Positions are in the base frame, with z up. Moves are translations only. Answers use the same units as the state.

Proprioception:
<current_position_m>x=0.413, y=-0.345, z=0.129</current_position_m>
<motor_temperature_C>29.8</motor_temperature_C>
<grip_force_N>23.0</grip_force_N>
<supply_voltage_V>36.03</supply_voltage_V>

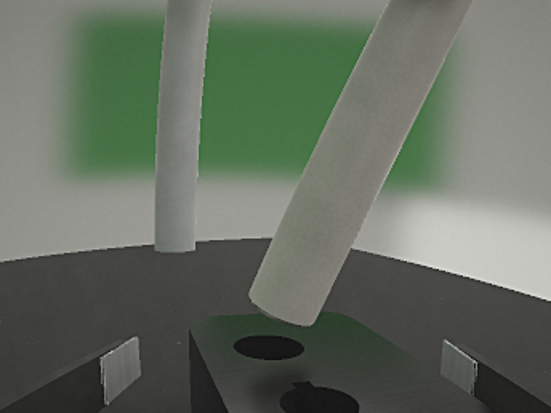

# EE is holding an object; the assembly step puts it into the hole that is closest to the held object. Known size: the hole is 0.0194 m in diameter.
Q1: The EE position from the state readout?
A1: x=0.413, y=-0.345, z=0.129
